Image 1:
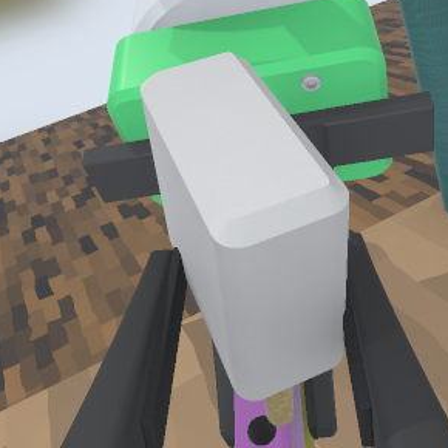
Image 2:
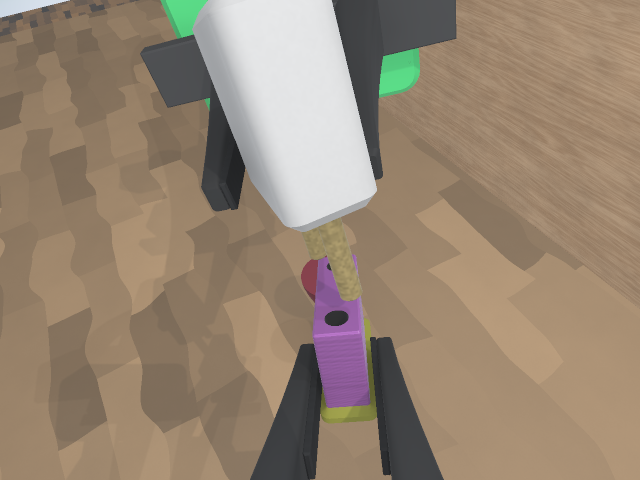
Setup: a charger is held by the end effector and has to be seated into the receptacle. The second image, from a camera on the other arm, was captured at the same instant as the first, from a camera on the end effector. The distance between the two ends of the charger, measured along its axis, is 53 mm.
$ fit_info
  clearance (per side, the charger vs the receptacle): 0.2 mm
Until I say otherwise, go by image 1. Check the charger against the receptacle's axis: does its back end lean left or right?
Right
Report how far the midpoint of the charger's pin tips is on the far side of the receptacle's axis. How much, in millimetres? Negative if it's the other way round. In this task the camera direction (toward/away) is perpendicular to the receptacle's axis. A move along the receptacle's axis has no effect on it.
0
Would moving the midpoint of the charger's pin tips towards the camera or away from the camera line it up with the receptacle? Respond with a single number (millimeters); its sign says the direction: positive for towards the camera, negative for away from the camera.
0
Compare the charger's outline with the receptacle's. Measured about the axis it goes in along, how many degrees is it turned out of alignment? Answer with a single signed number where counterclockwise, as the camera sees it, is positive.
+22 degrees
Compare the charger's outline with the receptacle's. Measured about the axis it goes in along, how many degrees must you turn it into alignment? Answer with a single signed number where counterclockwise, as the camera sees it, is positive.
-22 degrees
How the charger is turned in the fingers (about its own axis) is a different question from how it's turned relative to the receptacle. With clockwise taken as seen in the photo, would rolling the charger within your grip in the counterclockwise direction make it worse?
Yes
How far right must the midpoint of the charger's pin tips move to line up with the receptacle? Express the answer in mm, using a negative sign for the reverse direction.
0
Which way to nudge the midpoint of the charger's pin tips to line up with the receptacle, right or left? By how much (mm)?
0 mm
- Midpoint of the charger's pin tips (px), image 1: [255, 362]
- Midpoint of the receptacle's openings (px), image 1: [259, 374]
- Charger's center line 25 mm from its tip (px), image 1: [246, 267]
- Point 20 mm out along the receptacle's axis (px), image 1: [235, 305]
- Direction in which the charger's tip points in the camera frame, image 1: [0.07, 0.81, 0.59]
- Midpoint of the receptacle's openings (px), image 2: [336, 289]
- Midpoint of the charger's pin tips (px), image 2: [334, 273]
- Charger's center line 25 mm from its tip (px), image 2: [298, 162]
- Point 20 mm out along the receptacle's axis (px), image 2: [323, 203]
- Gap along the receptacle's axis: 4 mm
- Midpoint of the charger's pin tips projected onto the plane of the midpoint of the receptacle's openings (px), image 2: [336, 289]
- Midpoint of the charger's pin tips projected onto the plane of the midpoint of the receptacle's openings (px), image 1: [260, 375]
